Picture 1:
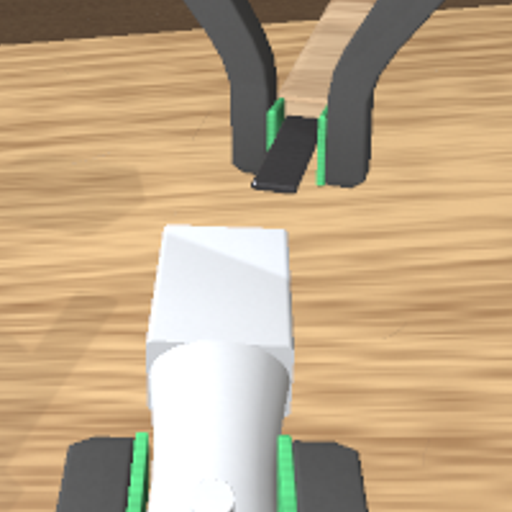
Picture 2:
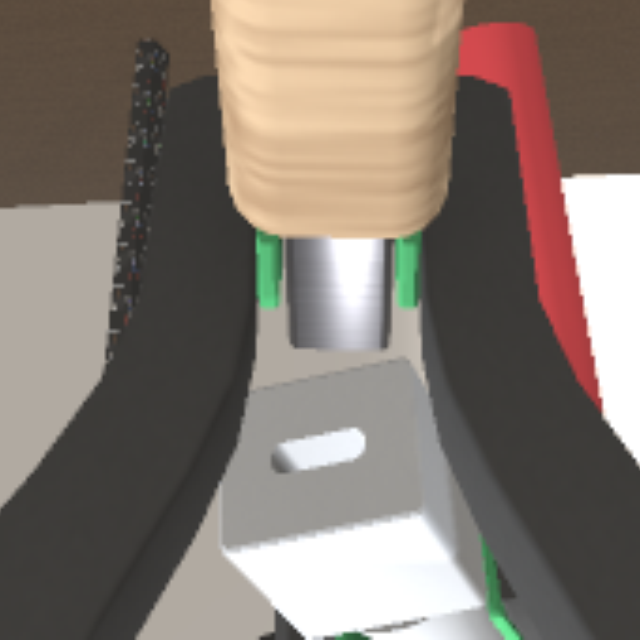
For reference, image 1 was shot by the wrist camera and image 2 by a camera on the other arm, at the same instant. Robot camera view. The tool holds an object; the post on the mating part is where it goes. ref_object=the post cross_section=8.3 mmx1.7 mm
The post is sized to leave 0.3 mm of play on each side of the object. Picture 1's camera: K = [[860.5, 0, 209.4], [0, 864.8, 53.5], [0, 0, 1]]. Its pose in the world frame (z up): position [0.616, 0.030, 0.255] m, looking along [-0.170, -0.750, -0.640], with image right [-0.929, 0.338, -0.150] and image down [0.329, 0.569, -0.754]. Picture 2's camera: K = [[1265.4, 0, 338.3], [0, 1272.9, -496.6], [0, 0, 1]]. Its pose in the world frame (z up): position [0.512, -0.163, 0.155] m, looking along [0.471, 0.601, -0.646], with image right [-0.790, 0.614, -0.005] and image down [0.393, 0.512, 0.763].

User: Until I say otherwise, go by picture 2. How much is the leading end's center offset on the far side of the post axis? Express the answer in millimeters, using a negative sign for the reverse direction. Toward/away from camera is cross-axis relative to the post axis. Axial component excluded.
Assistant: 0

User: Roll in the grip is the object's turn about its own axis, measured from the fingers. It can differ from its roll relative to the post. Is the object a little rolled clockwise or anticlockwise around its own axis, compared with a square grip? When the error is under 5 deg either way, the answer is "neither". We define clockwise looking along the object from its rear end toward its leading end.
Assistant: neither

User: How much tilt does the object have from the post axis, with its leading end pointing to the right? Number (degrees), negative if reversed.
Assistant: -16.5

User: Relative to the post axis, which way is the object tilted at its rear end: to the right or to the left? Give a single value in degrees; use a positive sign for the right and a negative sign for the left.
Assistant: +16.5

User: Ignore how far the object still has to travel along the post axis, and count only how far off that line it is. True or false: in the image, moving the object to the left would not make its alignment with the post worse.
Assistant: False

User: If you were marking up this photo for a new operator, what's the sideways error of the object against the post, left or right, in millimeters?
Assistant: Left, 2 mm

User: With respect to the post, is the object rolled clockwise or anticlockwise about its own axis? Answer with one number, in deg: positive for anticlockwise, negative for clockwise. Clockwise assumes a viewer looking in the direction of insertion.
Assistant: -5.2
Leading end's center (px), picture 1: (225,258)
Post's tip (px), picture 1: (272,189)
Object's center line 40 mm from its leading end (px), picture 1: (214,489)
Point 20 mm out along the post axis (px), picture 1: (238,261)
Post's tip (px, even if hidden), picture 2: (339,340)
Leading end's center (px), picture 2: (317,451)
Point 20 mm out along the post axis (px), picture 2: (340,443)
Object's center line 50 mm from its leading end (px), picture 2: (450,626)
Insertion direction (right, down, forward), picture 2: [0.00, -0.83, -0.56]
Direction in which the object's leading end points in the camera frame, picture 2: [-0.29, -0.79, -0.54]
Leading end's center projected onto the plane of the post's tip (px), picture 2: (314,347)
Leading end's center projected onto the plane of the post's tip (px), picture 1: (261,185)

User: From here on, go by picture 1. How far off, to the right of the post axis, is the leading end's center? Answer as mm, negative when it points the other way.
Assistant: -2

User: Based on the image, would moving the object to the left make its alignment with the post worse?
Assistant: Yes

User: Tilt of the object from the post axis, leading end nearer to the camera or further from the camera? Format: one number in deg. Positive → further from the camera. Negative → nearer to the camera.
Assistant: +6.3

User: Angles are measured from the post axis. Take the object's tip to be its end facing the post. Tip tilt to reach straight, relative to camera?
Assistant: 6.3° toward the camera.
